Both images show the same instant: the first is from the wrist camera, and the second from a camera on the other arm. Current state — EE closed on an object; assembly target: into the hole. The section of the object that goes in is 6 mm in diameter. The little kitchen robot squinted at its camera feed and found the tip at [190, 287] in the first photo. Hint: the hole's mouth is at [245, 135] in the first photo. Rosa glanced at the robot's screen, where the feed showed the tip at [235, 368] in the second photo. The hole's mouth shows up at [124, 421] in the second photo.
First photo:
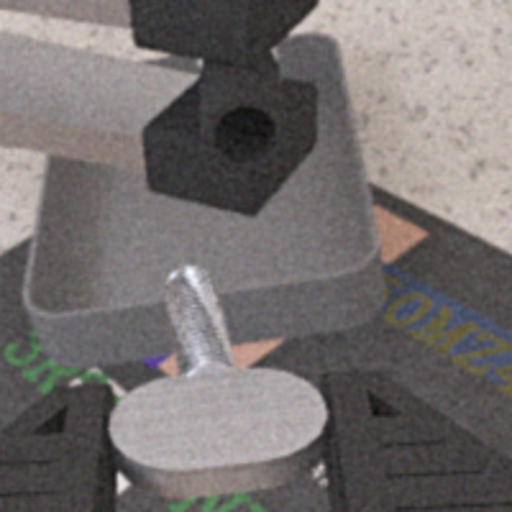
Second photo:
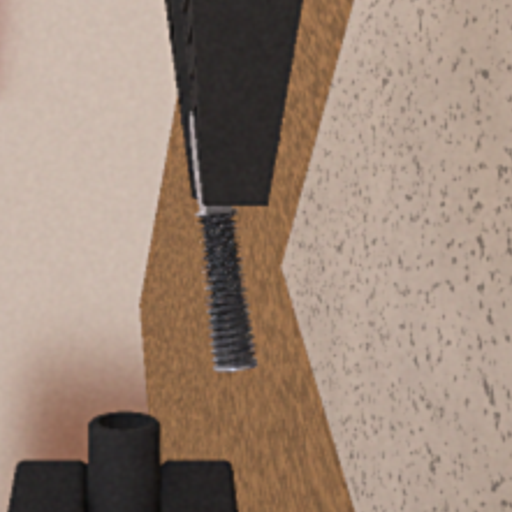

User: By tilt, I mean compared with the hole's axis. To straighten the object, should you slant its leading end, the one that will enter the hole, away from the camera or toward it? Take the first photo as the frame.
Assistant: toward

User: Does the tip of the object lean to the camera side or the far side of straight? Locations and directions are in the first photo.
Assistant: It leans to the far side, by 6°.

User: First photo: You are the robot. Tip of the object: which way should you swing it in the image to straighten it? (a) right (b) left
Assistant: a

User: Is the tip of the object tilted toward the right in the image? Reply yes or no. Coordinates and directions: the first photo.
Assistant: no

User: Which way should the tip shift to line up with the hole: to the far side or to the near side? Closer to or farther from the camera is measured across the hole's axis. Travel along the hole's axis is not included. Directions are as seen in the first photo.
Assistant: near side
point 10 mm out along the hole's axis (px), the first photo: [249, 182]
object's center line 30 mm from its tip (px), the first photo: [223, 456]
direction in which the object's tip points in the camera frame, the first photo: [-0.13, -0.57, 0.81]
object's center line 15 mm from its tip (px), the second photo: [220, 246]
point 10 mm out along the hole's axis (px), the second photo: [124, 342]
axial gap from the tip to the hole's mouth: 8.3 mm
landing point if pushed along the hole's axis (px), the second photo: [236, 437]
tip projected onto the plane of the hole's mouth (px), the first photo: [190, 245]

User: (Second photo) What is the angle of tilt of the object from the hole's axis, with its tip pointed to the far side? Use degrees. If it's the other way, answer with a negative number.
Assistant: -5

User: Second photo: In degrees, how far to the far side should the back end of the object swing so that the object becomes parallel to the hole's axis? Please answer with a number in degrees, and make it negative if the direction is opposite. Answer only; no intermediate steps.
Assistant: -5
